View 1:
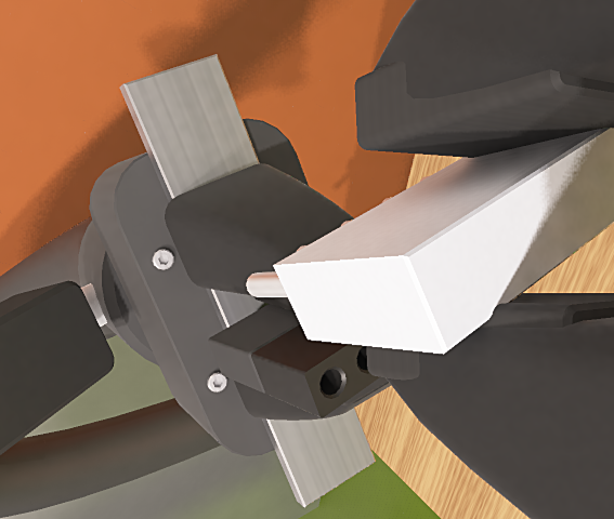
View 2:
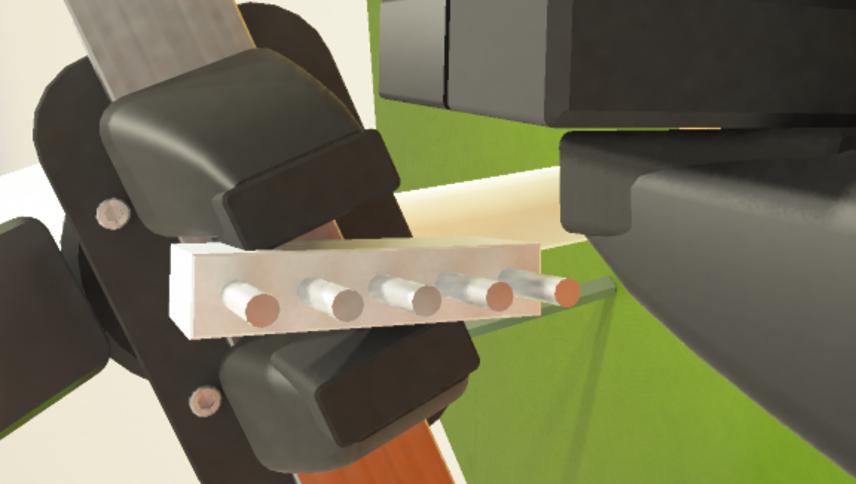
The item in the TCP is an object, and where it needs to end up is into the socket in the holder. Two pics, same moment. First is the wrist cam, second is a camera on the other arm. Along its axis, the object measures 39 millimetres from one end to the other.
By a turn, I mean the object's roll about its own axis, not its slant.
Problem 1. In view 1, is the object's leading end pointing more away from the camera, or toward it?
Away

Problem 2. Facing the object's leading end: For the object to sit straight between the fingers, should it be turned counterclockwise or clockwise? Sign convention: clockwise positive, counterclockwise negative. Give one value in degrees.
-25

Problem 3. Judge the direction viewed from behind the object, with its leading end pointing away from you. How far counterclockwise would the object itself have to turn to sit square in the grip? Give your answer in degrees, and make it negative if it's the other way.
-25
